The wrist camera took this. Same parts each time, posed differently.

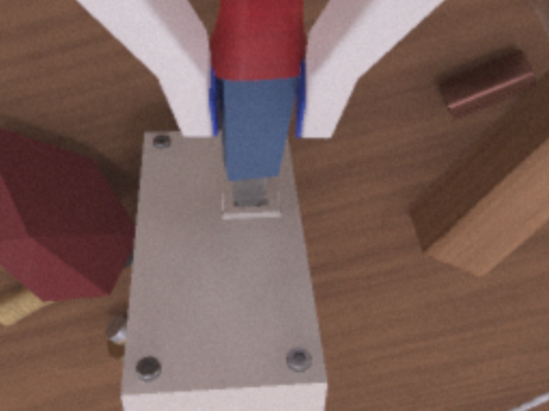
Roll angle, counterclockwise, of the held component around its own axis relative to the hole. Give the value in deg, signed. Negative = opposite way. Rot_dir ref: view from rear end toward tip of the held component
7

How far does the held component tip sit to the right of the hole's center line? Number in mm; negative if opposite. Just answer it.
-1

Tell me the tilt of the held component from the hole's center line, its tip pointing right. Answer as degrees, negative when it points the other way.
-3

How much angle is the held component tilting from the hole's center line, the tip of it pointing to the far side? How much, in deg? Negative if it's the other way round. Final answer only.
2

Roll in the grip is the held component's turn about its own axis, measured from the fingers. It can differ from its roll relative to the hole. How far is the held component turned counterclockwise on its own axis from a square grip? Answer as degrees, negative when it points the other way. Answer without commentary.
11

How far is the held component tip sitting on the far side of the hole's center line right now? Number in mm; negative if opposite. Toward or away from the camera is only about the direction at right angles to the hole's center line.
-4
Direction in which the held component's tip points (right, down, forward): [-0.06, 0.73, 0.68]

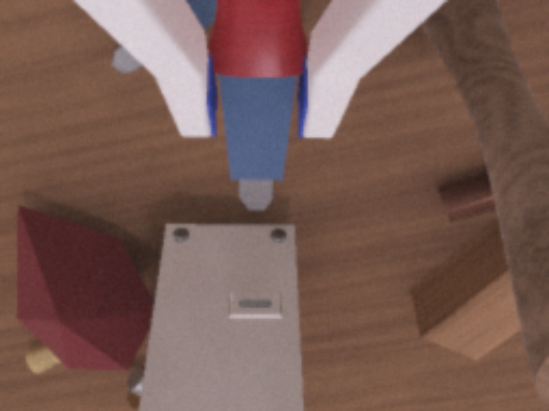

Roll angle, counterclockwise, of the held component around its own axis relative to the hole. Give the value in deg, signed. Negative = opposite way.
0

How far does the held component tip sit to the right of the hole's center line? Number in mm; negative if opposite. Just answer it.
0

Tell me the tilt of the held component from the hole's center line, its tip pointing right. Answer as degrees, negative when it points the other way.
0

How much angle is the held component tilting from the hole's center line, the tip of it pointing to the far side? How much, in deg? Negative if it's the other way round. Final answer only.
0

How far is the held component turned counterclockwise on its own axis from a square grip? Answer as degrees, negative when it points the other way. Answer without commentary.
0

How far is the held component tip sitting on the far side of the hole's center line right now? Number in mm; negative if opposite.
0
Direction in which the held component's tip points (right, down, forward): [-0.02, 0.75, 0.66]

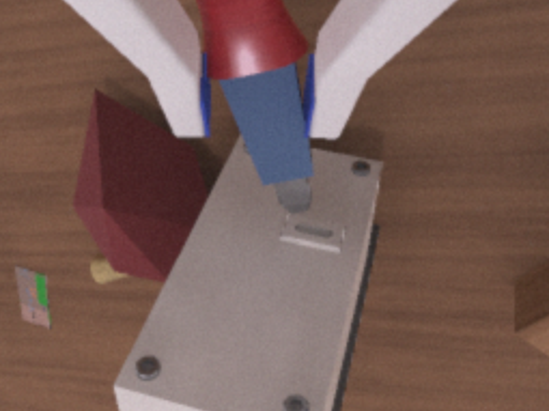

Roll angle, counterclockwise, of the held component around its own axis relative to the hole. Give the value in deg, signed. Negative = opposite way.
16

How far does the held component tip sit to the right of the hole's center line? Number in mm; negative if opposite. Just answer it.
-4

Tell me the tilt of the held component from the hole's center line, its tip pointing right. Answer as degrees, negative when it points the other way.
15

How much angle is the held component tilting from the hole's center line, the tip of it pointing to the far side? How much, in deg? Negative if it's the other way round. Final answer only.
-3

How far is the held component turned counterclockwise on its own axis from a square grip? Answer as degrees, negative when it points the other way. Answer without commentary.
-1

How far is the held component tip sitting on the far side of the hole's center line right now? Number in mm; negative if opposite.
3
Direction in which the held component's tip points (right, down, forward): [0.24, 0.78, 0.58]

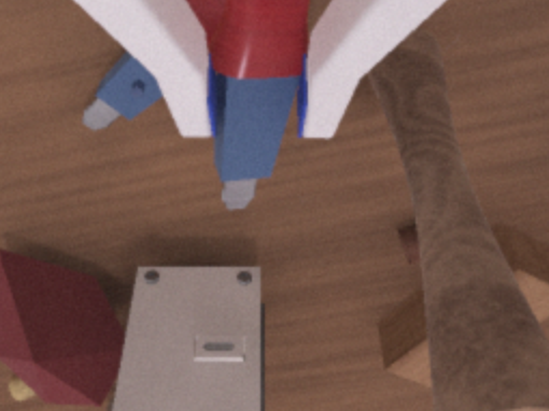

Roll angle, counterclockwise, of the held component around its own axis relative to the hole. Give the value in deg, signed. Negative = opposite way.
16

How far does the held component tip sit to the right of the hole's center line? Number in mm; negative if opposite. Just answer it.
6

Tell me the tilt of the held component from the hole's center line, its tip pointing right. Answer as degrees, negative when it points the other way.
-7

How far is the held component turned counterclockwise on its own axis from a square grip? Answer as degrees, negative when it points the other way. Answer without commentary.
16

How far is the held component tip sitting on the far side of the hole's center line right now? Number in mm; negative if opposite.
1
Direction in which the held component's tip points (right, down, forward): [-0.14, 0.75, 0.65]

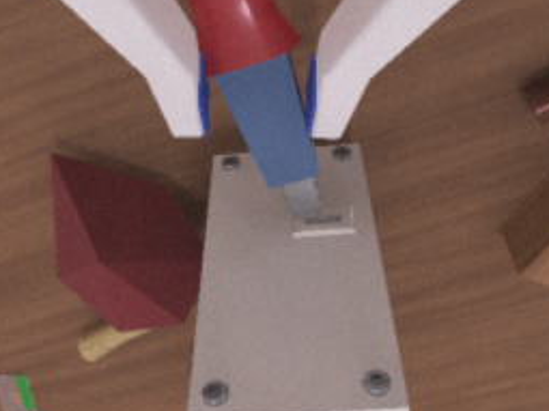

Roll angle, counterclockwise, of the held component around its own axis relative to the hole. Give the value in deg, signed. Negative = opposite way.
0

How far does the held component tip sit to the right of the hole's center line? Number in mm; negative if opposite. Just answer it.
-3

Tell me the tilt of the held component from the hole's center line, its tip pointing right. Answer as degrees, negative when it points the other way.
13

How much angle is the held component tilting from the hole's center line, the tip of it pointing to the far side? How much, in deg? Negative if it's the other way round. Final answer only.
-7

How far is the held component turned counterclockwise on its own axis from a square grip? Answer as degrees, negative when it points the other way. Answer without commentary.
-2

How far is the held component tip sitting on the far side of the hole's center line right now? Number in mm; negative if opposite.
-1
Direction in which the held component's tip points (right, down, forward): [0.32, 0.83, 0.47]
